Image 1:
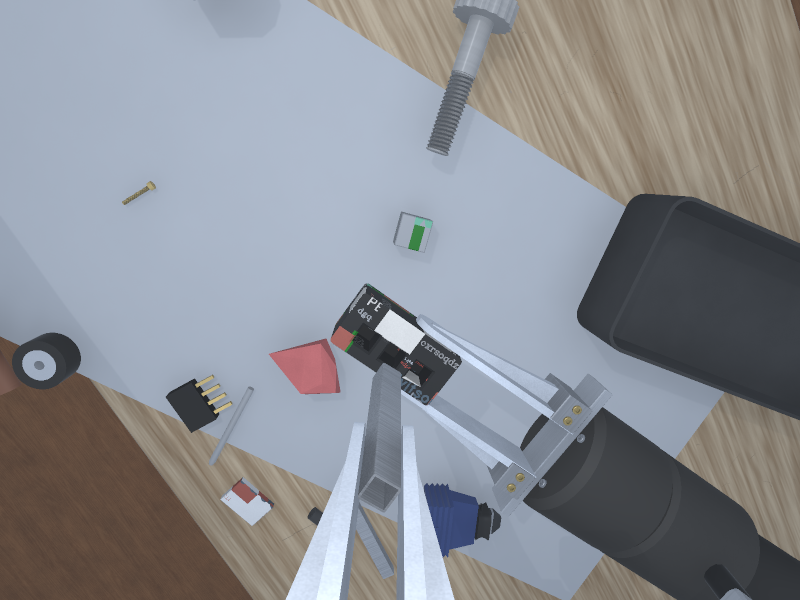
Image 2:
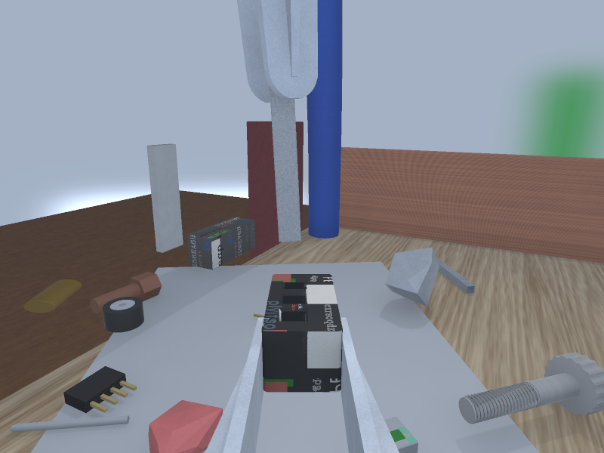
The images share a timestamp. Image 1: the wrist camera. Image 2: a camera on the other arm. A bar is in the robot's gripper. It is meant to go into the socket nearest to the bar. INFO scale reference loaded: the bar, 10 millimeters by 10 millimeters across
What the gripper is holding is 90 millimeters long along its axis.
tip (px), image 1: (386, 376)
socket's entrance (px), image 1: (392, 357)
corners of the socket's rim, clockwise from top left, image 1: (390, 343), (406, 354), (394, 370), (378, 359)
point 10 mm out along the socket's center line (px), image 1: (393, 363)
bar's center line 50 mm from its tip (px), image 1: (383, 428)
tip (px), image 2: (289, 238)
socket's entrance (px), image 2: (293, 297)
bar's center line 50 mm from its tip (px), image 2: (283, 126)
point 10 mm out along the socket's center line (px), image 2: (293, 277)
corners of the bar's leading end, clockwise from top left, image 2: (279, 236), (300, 235), (301, 240), (278, 242)
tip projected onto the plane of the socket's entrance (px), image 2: (290, 295)
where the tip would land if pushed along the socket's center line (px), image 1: (386, 356)

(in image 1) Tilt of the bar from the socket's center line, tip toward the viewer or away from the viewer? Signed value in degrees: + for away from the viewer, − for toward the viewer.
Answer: -2

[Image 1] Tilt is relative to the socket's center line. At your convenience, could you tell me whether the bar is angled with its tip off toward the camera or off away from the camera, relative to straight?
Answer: Toward

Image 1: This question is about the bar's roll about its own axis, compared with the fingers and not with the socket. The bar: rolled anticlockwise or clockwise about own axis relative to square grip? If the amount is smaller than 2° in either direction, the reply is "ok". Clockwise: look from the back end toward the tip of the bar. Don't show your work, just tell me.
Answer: clockwise

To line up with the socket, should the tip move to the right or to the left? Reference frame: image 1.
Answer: right

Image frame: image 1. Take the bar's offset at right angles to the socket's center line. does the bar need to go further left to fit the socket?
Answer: no

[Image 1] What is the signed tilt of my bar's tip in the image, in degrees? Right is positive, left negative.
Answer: 2°

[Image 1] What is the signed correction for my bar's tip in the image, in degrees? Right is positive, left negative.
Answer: -2°
